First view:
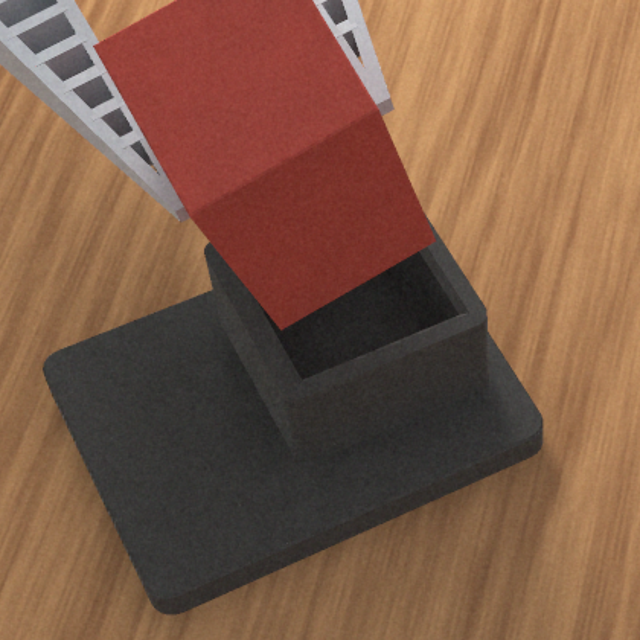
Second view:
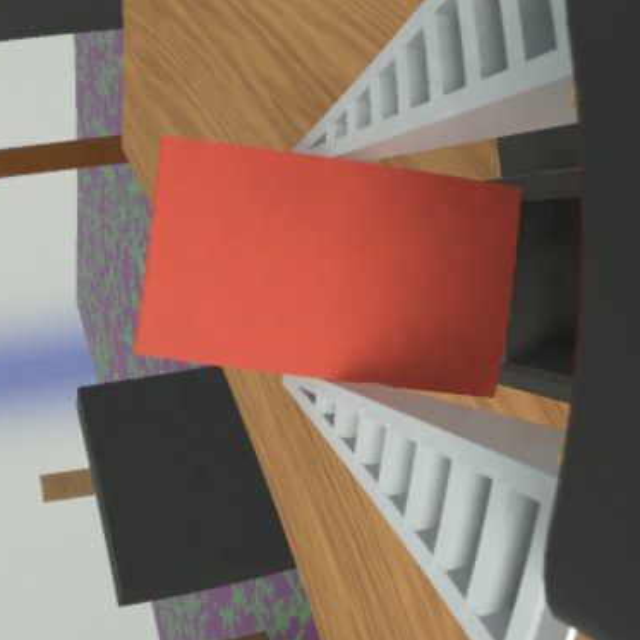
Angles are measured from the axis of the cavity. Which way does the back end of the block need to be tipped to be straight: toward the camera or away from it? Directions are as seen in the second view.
The back end needs to be tipped toward the camera.

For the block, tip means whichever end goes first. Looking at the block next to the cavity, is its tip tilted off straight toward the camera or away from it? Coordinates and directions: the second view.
Its tip is tilted off toward the camera.

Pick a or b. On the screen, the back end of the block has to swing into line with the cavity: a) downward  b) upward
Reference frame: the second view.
a

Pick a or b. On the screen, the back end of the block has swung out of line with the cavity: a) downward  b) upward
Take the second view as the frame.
b

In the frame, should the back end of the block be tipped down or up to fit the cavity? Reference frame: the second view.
down

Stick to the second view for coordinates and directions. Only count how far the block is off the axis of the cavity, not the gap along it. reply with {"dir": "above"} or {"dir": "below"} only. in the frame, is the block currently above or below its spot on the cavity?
{"dir": "above"}
